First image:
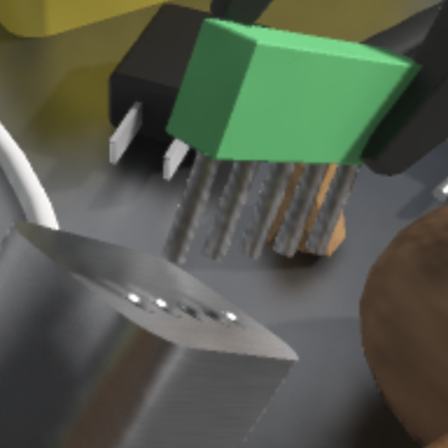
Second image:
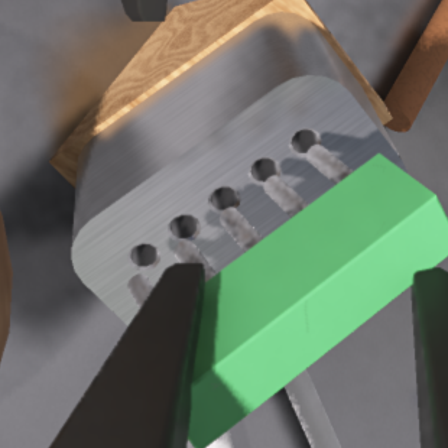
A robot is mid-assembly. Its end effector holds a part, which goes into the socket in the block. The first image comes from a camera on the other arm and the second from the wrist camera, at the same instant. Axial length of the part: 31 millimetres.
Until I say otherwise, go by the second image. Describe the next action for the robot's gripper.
Swing the part's rear end 15.6° to the left and 2.6° further from the camera, pivoting on its leading end. Roll it 8.4° anticlockwise, as seen from its rear end. Move the part 4.3 mm further from the camera. Then guide it straight in.
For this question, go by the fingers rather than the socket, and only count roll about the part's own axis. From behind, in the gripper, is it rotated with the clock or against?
against
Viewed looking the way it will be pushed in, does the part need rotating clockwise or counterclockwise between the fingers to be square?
clockwise
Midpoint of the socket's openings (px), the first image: (191, 312)
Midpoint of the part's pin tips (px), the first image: (249, 253)
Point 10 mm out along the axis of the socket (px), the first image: (226, 255)
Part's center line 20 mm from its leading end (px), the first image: (298, 123)
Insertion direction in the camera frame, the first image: [-0.50, 0.85, 0.16]
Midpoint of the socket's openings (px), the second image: (224, 200)
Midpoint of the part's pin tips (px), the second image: (229, 217)
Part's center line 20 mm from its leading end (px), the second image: (284, 279)
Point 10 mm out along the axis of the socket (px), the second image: (231, 233)
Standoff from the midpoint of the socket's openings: 12.3 mm
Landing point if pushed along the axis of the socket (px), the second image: (221, 176)
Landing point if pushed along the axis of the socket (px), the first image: (203, 325)
